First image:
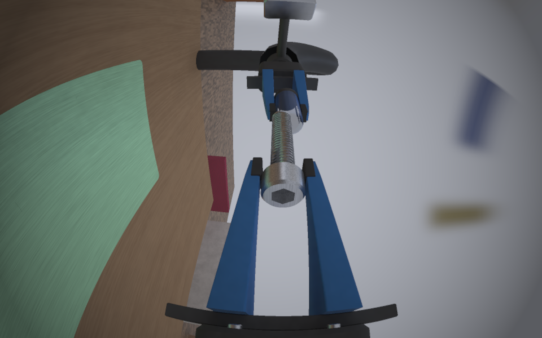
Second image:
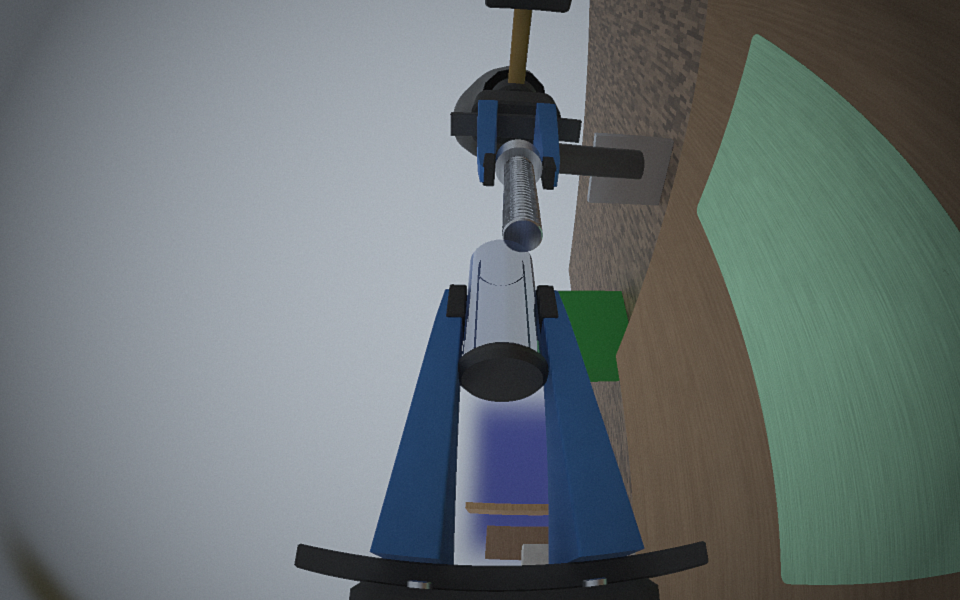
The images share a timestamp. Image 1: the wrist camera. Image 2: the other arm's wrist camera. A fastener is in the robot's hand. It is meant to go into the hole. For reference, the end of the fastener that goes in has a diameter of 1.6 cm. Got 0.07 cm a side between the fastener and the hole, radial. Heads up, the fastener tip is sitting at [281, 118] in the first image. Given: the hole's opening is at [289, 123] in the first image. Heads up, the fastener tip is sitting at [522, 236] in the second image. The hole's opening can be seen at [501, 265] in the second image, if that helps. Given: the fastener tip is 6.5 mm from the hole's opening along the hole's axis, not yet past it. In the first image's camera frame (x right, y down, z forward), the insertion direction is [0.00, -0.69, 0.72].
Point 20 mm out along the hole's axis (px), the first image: [291, 136]
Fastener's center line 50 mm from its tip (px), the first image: [282, 159]
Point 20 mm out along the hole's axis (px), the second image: [500, 234]
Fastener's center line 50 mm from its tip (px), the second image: [519, 181]
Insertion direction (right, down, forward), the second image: [-0.03, 0.70, -0.71]
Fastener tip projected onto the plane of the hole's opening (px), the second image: [523, 246]
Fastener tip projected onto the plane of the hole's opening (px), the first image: [281, 114]
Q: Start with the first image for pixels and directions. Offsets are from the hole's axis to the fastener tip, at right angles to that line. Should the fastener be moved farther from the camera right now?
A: Yes
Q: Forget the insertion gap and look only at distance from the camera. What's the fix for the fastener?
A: Move it away from the camera.
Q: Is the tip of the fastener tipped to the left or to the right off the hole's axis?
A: Right
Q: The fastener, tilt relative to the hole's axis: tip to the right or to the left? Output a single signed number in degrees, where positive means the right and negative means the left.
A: 2.0
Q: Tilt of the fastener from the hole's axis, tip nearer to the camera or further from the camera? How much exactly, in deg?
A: Nearer, 1.4 deg
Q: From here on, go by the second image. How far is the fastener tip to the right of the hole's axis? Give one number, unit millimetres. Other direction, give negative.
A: 9
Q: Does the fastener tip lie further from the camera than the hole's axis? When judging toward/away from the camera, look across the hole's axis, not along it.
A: No
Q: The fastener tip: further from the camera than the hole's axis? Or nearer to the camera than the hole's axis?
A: Nearer
